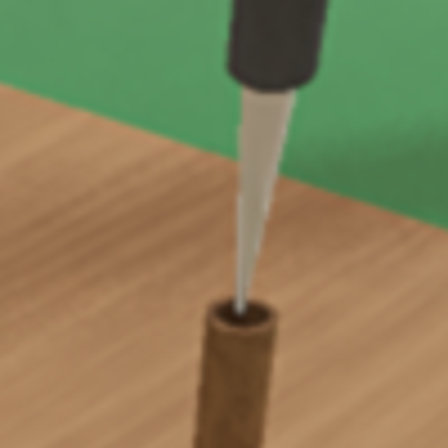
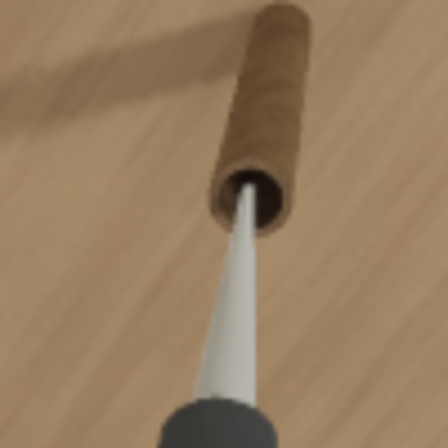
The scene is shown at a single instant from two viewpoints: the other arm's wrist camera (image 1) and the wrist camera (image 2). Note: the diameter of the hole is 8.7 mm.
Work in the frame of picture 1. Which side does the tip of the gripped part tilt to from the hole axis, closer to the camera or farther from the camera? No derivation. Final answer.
farther
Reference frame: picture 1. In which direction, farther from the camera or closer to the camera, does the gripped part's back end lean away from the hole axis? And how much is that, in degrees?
closer, 13°
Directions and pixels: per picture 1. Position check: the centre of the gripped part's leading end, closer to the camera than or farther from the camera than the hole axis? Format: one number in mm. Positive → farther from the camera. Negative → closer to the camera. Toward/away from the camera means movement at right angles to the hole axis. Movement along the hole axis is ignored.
1
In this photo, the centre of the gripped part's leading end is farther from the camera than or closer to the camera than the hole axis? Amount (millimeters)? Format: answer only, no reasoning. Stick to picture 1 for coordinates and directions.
farther, 1 mm
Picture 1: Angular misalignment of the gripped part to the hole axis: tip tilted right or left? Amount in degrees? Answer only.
left, 1°
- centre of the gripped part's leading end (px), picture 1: (239, 307)
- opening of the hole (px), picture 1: (241, 314)
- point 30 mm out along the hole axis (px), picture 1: (261, 137)
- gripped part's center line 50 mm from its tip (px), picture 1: (275, 36)
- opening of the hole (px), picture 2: (250, 199)
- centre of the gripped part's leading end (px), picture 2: (247, 190)
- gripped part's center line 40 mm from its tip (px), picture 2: (223, 406)
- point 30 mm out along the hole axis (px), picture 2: (231, 302)
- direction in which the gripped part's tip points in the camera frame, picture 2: [0.00, -0.44, 0.90]
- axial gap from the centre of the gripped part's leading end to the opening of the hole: 0 mm
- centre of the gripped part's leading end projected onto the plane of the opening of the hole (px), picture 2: (248, 189)
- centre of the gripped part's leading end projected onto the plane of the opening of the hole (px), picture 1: (239, 309)
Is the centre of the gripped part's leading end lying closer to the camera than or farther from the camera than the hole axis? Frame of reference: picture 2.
closer
